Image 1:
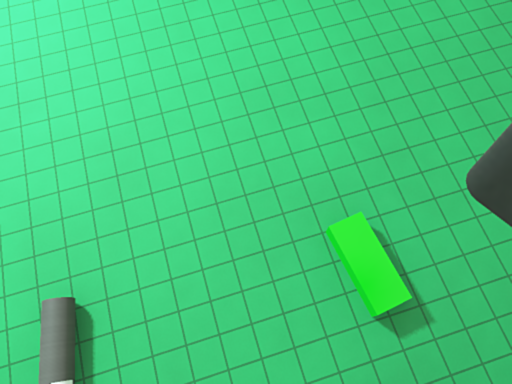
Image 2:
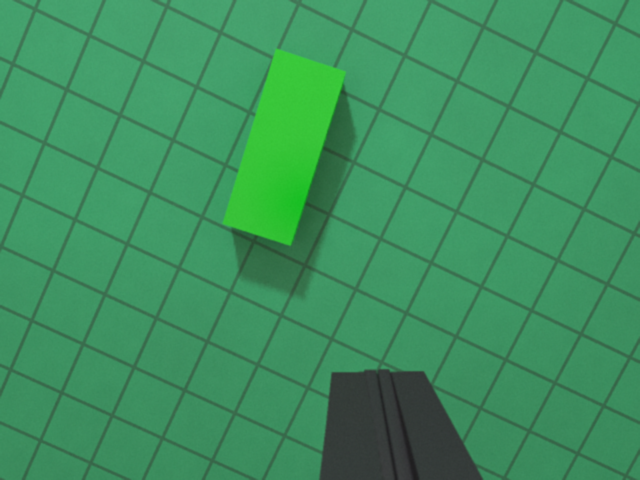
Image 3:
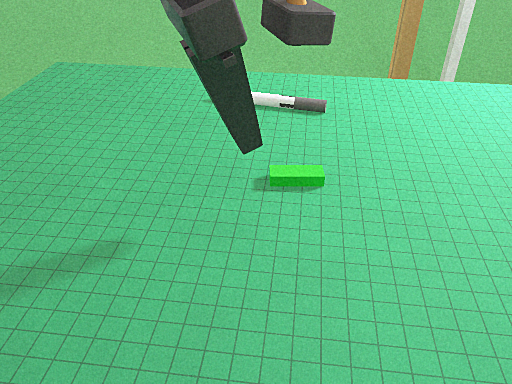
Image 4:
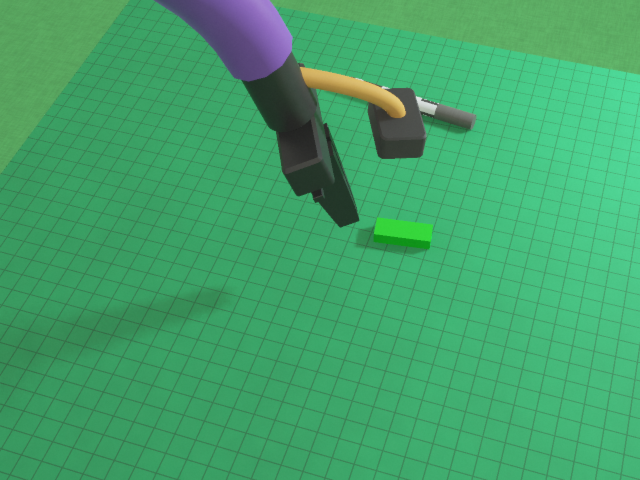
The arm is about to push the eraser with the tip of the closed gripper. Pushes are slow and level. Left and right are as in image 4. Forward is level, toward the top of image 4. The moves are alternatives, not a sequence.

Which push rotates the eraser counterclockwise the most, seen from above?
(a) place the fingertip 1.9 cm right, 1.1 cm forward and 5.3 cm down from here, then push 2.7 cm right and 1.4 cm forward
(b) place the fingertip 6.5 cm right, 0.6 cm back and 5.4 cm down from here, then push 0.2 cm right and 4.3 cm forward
(b)
